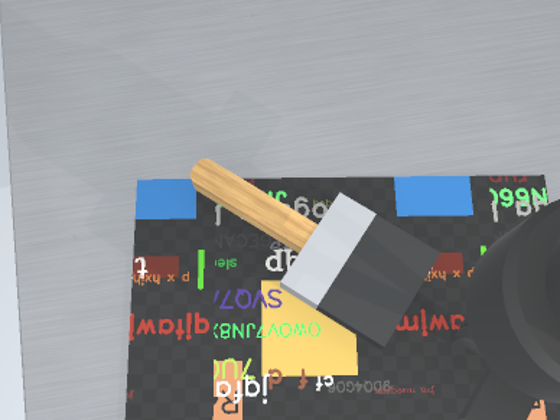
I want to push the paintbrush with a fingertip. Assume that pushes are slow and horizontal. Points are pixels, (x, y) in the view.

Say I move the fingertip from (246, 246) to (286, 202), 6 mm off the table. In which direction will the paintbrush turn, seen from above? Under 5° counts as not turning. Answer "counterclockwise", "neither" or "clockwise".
clockwise
